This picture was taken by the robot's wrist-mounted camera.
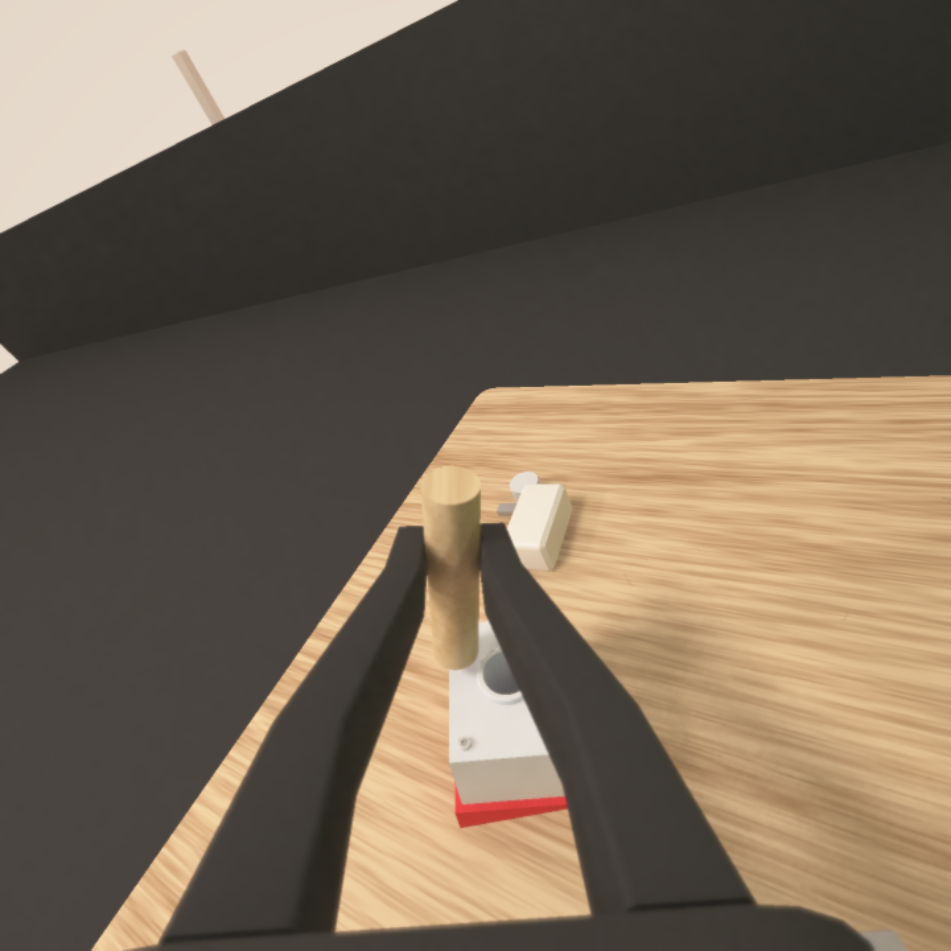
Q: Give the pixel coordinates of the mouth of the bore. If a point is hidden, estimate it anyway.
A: (506, 672)
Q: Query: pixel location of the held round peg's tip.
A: (455, 649)
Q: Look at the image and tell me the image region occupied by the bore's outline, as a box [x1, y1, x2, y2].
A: [482, 651, 530, 694]
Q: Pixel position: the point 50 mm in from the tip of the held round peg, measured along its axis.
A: (452, 556)
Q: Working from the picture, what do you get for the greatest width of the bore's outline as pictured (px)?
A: 47 px
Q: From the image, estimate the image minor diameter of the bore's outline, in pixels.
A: 43 px
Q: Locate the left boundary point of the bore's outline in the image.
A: (483, 677)
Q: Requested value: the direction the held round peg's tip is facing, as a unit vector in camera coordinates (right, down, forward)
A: [0.00, 0.78, 0.63]
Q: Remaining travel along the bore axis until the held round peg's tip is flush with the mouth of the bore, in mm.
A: 7.3 mm
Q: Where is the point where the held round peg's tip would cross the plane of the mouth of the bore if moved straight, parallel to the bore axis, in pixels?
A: (458, 660)
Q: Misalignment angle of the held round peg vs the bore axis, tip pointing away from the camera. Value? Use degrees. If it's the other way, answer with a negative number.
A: 0
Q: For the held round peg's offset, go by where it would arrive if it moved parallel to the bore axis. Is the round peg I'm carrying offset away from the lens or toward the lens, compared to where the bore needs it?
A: It's offset away from the lens.
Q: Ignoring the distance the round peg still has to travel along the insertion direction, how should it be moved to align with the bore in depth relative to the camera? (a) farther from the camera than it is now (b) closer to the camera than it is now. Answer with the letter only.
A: b
